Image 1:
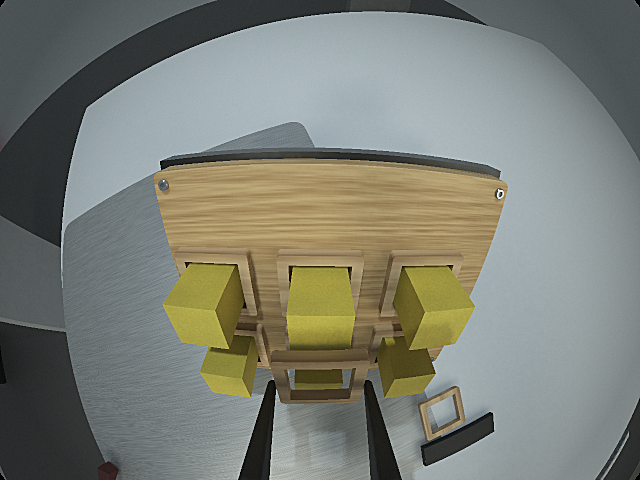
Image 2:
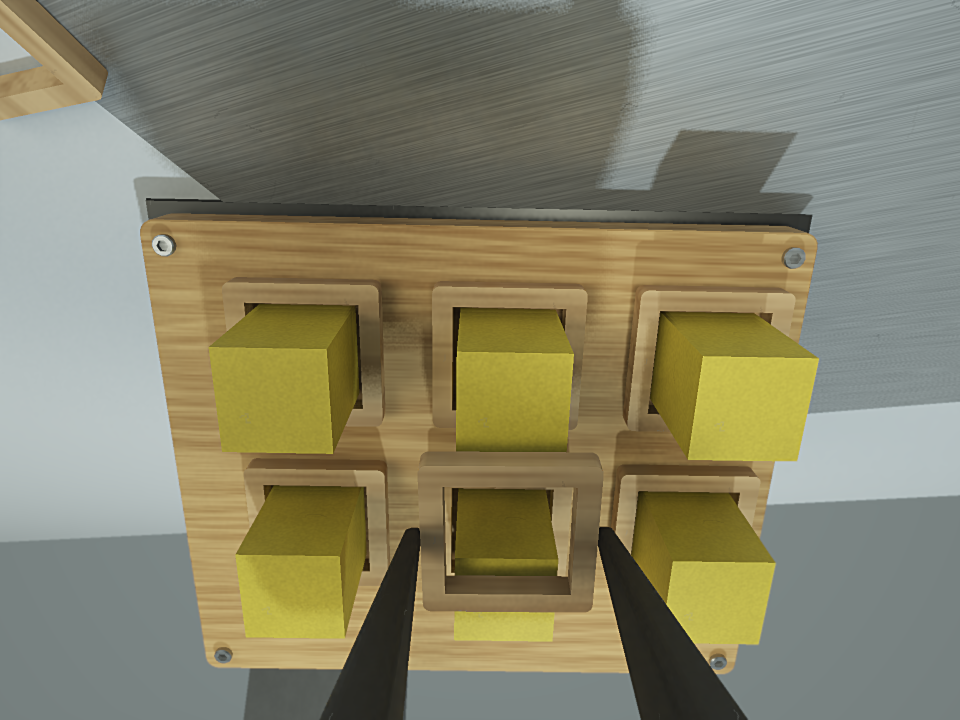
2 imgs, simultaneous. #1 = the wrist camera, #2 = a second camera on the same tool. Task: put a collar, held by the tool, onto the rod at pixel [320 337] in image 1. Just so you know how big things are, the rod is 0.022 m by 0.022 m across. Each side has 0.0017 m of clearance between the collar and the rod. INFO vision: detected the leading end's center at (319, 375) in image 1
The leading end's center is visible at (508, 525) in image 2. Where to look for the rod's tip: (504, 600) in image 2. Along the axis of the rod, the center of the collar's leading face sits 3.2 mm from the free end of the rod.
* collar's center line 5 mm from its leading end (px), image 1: (320, 385)
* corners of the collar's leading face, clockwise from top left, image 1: (271, 349), (368, 347), (357, 392), (281, 393)
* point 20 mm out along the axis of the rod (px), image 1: (320, 387)
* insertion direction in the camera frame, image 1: [-0.01, -0.49, 0.87]
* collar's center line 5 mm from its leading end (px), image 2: (508, 541)
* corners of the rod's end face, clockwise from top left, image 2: (454, 558), (558, 559), (552, 641), (454, 640)
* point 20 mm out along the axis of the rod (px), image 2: (509, 673)
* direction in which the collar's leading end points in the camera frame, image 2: [0.01, -0.38, 0.92]
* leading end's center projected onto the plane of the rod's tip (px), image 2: (507, 516)
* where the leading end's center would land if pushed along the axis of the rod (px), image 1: (319, 368)

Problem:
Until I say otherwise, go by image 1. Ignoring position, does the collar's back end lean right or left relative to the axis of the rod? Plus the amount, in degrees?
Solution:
1° right

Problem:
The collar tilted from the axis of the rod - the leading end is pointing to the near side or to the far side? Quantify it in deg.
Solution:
2° to the far side

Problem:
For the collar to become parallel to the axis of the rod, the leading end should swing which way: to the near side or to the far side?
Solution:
near side

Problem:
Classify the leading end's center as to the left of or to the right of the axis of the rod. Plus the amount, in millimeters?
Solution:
0.3 mm left

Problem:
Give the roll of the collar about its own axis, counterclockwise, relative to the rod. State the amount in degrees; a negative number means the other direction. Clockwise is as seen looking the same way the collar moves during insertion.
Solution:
1

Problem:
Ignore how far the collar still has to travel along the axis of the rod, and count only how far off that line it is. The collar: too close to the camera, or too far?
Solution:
Too far

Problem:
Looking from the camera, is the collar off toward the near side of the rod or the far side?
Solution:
Far side

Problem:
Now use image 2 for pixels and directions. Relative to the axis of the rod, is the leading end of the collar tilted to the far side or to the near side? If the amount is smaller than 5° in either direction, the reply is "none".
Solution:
none

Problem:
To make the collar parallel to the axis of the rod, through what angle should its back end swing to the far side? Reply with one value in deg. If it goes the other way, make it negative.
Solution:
-2

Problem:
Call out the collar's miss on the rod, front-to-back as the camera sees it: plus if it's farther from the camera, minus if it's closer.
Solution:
-21.4 mm

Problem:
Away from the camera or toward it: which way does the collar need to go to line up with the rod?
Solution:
away

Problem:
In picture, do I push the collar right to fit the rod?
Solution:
No

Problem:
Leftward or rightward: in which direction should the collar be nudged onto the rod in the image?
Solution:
Leftward
